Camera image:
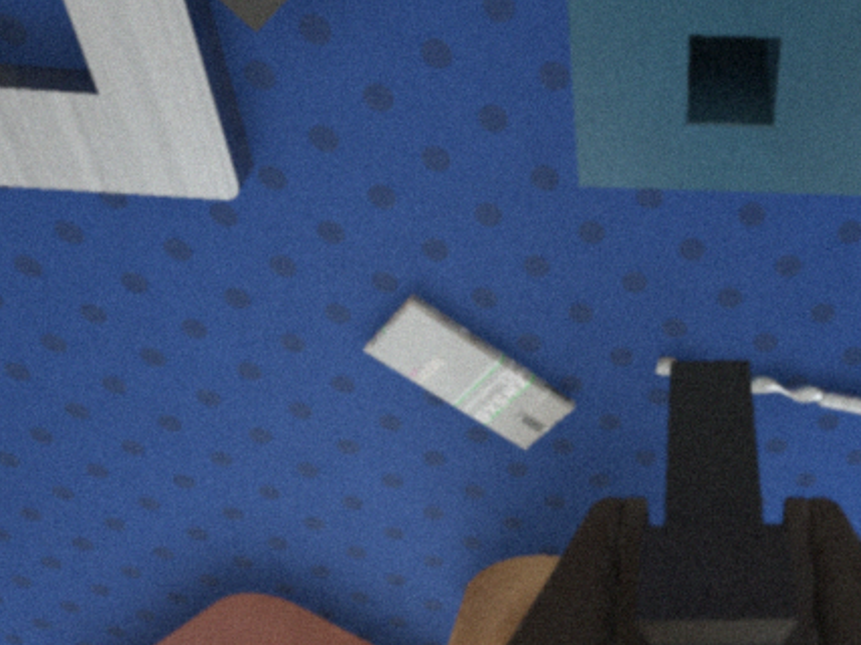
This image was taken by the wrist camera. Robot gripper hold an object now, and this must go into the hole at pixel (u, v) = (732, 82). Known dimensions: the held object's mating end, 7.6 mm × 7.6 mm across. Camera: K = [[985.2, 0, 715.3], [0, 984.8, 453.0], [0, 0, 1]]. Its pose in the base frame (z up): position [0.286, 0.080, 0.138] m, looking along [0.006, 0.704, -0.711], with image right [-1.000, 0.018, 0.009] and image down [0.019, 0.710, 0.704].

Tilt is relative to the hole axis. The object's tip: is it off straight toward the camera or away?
Away, by 8.7°.
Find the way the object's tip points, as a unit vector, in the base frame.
[0.01, 0.15, -0.99]
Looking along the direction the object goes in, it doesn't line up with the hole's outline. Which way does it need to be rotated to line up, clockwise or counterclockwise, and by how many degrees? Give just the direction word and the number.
clockwise 2.4
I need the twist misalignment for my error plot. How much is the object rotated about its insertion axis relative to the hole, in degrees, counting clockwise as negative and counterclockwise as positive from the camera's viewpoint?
2.4°
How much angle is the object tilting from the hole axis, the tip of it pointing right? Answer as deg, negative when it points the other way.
-0.7
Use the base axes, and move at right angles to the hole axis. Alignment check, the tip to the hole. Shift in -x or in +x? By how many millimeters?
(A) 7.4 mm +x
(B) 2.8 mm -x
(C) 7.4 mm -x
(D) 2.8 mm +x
B
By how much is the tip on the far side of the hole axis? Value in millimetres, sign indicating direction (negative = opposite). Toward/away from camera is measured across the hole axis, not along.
22.5
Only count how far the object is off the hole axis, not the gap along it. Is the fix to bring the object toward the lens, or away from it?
Toward the lens, 22.5 mm.
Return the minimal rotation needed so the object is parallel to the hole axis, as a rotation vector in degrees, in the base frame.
[-9, 1, 0]
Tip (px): (710, 393)
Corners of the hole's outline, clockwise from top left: (688, 34), (781, 38), (774, 126), (686, 123)
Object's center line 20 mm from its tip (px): (713, 525)
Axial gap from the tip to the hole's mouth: 19.6 mm
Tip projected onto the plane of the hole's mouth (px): (709, 278)
